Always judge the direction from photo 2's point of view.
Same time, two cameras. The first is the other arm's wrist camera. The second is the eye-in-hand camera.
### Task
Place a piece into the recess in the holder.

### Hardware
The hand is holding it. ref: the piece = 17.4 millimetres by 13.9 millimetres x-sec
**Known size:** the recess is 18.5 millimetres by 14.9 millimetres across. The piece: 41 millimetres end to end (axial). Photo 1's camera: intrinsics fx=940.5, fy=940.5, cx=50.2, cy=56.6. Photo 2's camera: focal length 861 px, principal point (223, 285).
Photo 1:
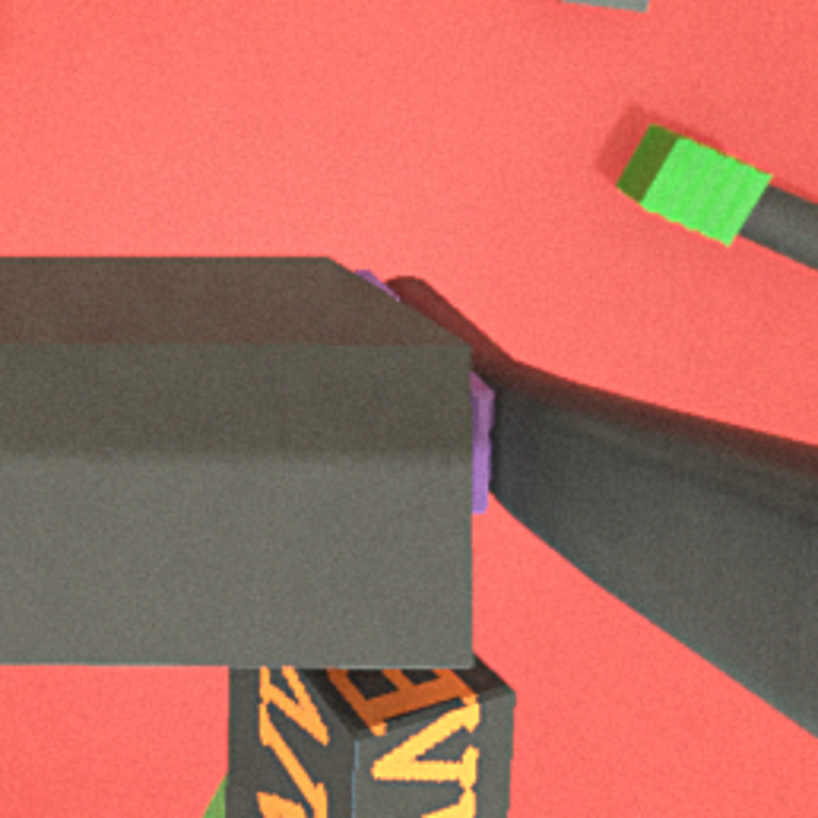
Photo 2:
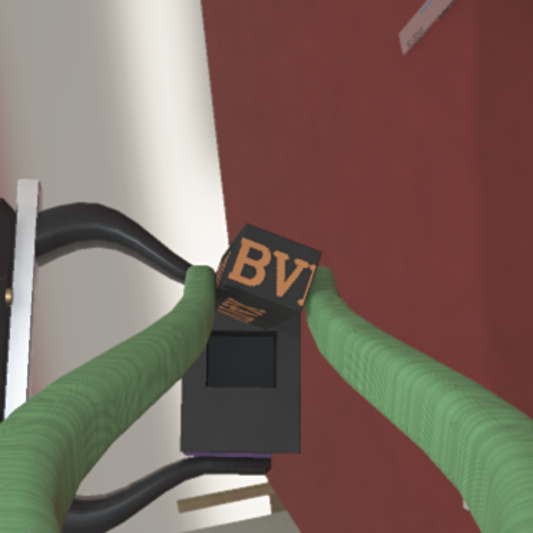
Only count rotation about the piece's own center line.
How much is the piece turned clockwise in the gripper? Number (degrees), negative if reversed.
+19
